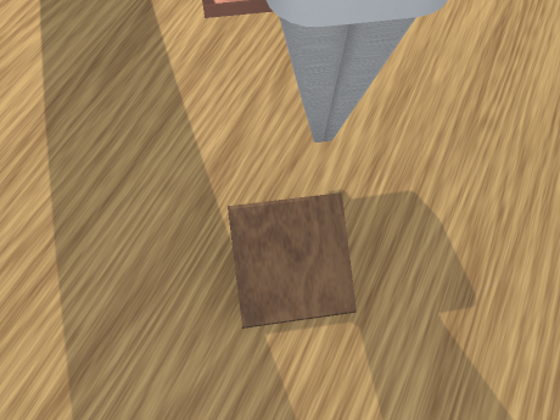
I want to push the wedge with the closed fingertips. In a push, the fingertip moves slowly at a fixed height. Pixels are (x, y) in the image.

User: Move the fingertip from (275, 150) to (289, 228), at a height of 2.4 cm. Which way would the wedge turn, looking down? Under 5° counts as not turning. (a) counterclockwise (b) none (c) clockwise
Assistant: b
